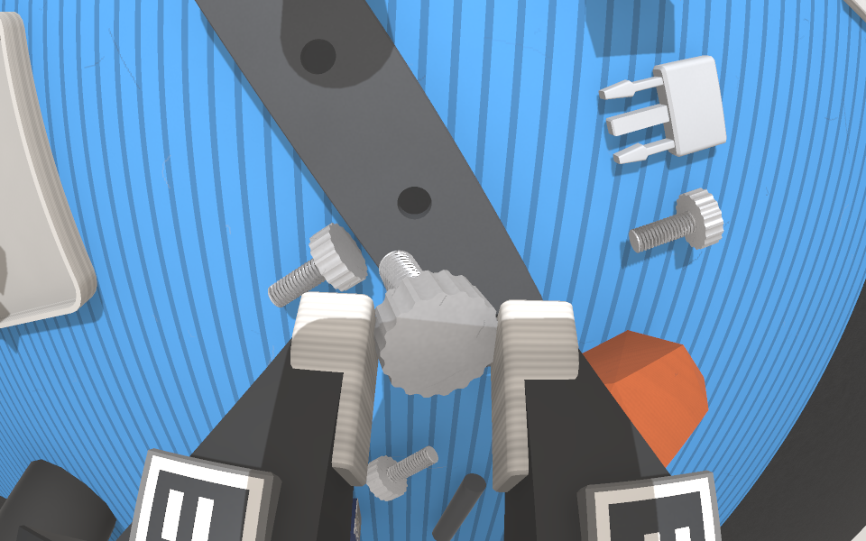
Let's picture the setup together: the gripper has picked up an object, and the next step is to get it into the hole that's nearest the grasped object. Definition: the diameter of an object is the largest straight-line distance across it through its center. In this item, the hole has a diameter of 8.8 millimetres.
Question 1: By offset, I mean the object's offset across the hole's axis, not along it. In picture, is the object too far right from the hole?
No

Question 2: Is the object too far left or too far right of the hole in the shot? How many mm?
Left, 3.3 mm

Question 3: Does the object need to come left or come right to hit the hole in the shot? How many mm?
Right, 3.3 mm

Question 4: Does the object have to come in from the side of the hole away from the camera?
Yes

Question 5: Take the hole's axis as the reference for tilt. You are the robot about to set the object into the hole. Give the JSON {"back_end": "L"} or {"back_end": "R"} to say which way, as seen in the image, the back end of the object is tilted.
{"back_end": "R"}

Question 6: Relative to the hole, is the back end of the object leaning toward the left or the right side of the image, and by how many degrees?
Toward the right side, 16 degrees
